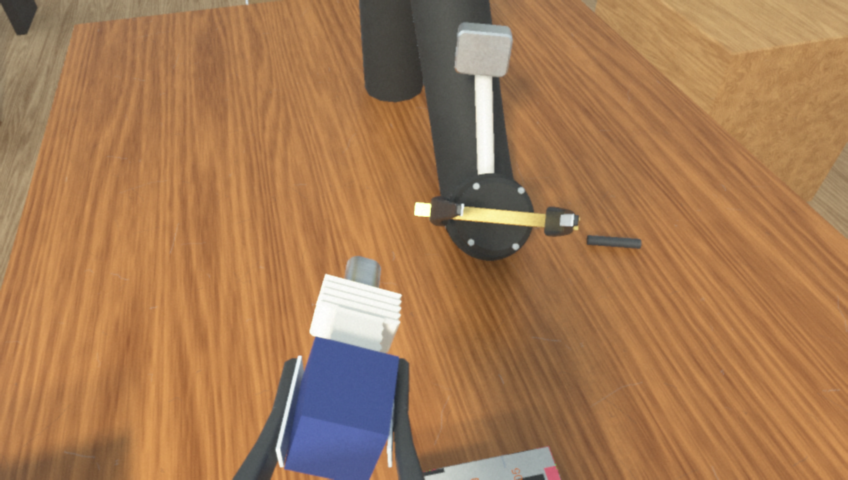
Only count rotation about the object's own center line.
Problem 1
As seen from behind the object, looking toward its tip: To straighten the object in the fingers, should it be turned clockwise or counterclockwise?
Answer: Counterclockwise
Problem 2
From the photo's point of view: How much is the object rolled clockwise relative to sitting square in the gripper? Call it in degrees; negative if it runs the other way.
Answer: 19
